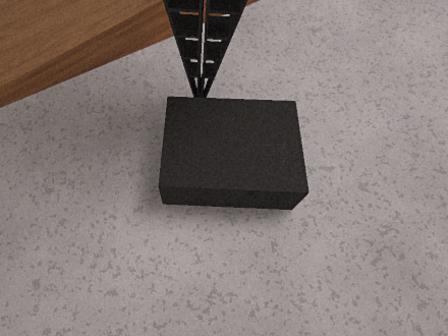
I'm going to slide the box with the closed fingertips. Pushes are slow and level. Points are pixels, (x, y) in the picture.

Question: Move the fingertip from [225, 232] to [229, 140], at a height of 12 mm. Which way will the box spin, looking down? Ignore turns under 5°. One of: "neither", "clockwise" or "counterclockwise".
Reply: neither
